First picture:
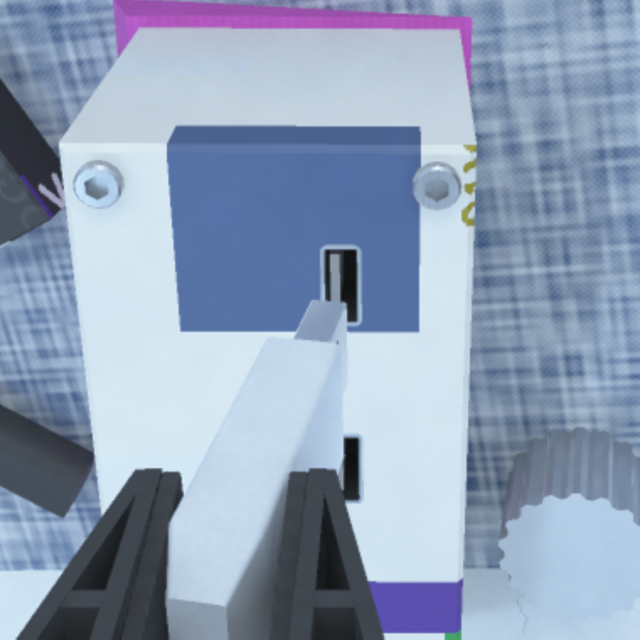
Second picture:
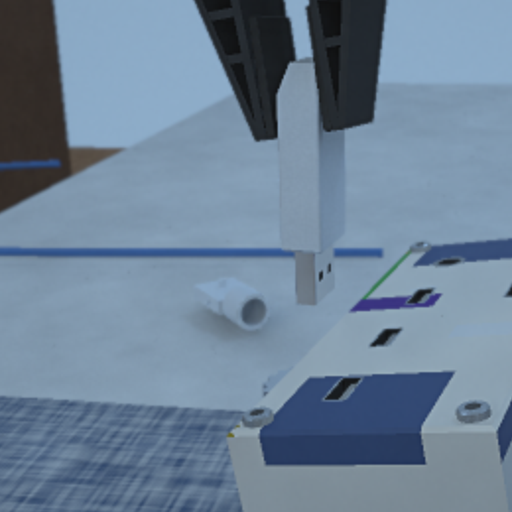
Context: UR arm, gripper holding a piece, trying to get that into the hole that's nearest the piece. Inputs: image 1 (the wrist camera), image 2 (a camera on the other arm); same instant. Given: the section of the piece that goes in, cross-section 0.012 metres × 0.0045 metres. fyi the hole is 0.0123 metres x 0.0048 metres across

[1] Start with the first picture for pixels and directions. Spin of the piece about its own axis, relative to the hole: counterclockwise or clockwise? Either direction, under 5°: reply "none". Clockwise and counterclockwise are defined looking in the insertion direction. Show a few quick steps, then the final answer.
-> Across its tip, its midline runs from (312, 339) to (347, 343)
Matched to the hole, that would run from (312, 339) to (347, 343)
So it's rolled about 0°
So: none
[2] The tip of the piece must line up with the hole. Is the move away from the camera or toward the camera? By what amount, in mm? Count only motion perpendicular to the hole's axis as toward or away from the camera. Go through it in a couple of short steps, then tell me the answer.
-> The first picture: tip at (330, 341), hole at (341, 286)
The second picture: tip at (315, 296), hole at (343, 388)
Let g be the gap along the axis, d the offset away from the first picture's camera, and s the offset to the right in the first picture
s ≈ -0.7 mm
In the first picture it looks 7.0 mm out along the axis: 0.5 g + 0.87 d = 7.0
In the second picture it looks 20.3 mm out along the axis: 0.94 g + 0.31 d + 0.17 s = 20.3
Solving: g = 23.5 mm, d = -5.5 mm
So: away, 5.5 mm
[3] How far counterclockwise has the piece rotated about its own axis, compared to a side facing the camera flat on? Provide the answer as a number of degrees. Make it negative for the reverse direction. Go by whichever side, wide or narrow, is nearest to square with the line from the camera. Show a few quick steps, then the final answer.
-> Across its tip, its midline runs from (312, 339) to (347, 343)
Square to the camera, that would run from (313, 334) to (346, 348)
So it's rolled about 21° counterclockwise
So: +21
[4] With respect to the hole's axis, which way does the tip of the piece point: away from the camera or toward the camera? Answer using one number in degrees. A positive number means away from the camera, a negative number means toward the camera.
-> -1
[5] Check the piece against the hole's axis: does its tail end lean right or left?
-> left
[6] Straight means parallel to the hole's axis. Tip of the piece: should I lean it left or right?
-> Left.
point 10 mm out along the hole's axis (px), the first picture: (337, 322)
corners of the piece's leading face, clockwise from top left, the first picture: (311, 298), (346, 301), (348, 383), (314, 380)
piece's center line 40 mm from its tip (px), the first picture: (232, 568)
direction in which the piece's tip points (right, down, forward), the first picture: [0.17, -0.38, 0.91]
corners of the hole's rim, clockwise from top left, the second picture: (342, 378), (362, 377), (344, 399), (323, 400)
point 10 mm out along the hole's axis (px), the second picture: (335, 347)
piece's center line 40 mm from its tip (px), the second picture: (311, 108)
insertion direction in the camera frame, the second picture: [0.18, 0.95, 0.27]
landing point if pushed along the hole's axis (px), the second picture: (335, 398)
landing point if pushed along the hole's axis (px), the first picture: (339, 252)
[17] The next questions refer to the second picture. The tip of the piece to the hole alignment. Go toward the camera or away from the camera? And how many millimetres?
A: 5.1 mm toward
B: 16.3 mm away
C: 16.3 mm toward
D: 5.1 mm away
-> D
